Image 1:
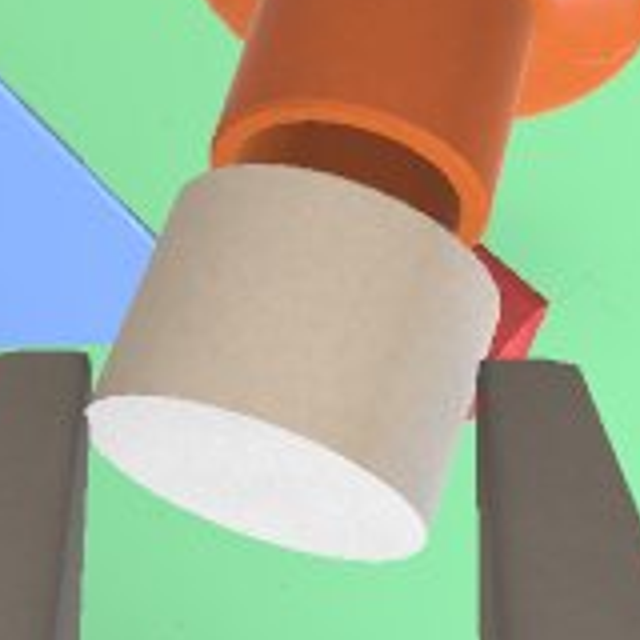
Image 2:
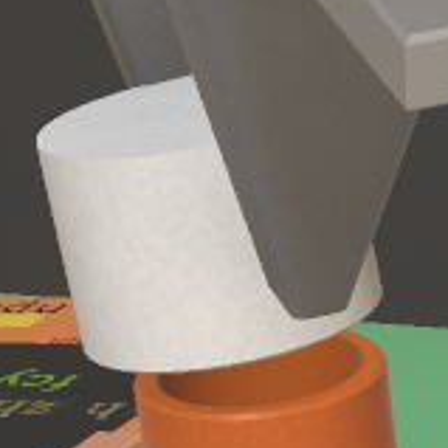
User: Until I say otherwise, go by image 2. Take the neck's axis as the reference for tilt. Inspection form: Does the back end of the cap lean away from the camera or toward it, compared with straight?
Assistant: The back end leans 3° away from the camera.
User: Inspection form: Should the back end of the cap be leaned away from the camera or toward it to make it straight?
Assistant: The back end should be leaned 3° toward the camera.
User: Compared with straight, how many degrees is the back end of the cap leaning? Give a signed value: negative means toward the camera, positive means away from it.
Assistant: +3°
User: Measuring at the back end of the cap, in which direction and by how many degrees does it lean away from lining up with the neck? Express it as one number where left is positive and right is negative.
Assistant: +4°
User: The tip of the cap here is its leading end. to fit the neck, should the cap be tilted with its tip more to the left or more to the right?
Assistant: left
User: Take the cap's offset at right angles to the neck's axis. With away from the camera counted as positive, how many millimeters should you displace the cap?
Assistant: 1.0 mm
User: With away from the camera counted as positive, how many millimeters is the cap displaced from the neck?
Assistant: -1.0 mm
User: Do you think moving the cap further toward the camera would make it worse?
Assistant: Yes
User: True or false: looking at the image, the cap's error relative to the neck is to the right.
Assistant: False
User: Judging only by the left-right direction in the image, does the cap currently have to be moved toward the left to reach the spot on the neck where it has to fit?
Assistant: No
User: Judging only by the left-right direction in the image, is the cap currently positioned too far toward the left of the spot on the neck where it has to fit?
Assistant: Yes
